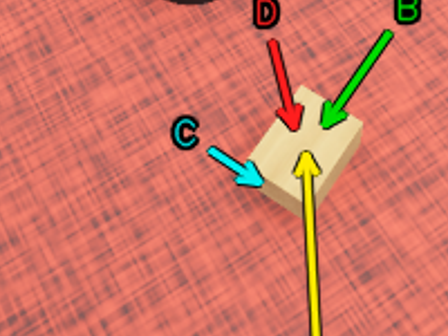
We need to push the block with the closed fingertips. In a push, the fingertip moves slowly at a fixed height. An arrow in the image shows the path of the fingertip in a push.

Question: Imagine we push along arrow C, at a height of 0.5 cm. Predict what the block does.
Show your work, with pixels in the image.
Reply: The push goes from (211, 150) to (258, 182).
In the image, it goes mostly right.
The center of mass is at (304, 153). Projected to the push's height, it's at (304, 159).
The push's line passes below the center of mass.
Pushing right, below the center of mass, turns it counterclockwise.
Answer: It slides, and turns counterclockwise by about 30° (seen from above).
